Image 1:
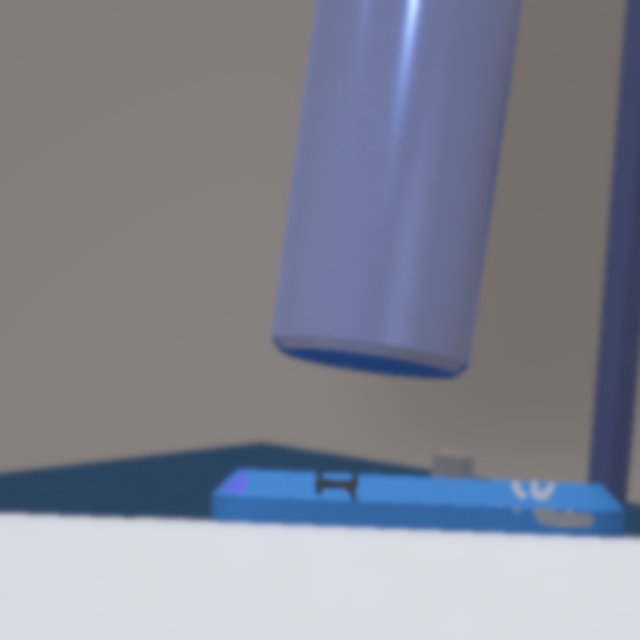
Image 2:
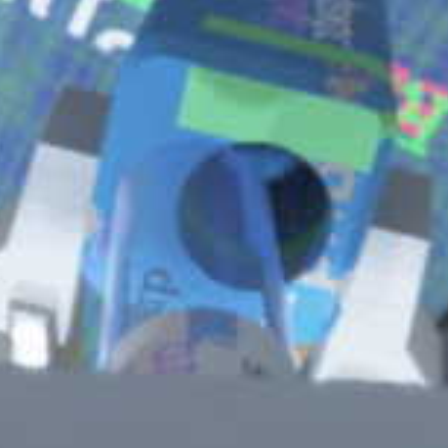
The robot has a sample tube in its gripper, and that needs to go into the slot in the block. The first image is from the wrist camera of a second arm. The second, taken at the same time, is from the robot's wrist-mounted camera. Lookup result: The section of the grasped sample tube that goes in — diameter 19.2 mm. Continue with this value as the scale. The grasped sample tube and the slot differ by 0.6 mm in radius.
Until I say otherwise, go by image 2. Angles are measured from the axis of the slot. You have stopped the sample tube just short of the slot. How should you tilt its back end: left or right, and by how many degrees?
Left, 6°
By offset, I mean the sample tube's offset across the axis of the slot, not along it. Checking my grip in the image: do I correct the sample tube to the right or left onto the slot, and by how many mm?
Right, 8 mm
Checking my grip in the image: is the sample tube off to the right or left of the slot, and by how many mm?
Left, 8 mm
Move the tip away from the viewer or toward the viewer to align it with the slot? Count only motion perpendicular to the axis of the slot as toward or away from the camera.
Away
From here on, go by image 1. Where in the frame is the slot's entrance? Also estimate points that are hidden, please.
(447, 478)
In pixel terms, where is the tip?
(368, 364)
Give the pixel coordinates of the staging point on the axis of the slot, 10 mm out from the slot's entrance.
(452, 372)
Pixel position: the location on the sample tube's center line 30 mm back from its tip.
(413, 46)
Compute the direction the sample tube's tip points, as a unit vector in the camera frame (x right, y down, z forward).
[-0.14, 0.99, 0.08]
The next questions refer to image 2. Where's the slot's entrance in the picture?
(254, 218)
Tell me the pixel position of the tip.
(192, 212)
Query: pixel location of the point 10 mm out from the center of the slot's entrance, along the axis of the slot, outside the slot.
(250, 245)
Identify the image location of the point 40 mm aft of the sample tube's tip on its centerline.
(197, 350)
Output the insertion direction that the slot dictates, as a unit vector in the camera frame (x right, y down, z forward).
[0.13, -0.47, 0.87]
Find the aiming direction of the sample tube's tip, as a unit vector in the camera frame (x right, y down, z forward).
[0.03, -0.48, 0.88]
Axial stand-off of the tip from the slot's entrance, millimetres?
11 mm
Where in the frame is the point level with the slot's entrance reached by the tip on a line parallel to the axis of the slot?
(199, 184)
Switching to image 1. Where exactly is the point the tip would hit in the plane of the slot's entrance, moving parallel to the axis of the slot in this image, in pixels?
(364, 474)
